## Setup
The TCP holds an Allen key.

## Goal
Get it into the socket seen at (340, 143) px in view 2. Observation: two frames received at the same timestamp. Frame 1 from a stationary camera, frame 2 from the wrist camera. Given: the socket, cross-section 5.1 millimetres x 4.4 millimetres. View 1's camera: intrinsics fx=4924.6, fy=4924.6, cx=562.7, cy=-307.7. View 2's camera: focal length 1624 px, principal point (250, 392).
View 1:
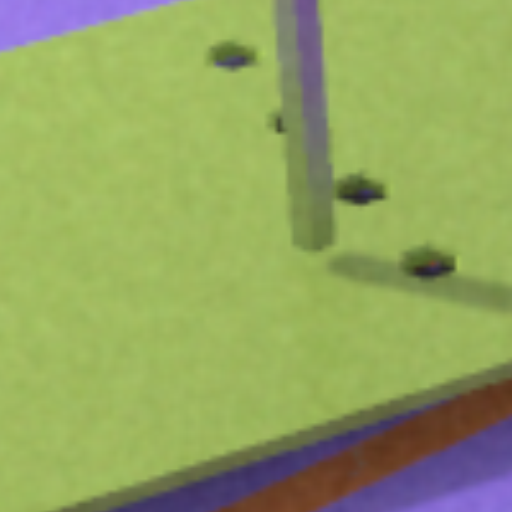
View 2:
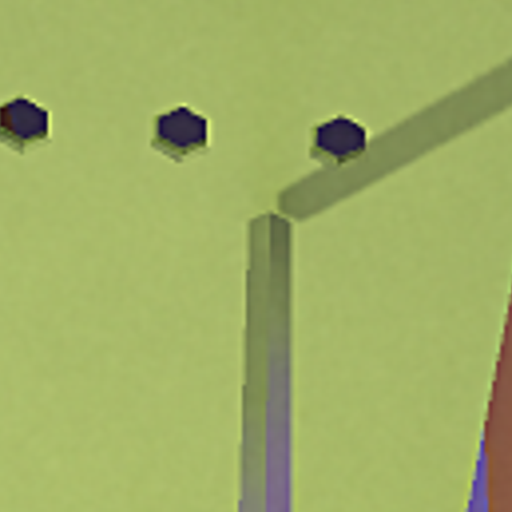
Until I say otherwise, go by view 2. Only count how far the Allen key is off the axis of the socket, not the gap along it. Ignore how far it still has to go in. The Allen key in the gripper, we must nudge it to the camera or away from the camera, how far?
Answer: To the camera, 7.9 mm.

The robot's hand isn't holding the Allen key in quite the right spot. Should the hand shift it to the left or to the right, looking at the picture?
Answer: It should shift it to the right.

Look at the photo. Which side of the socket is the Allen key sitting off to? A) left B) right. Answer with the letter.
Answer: A

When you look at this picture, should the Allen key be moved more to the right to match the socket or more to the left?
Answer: right
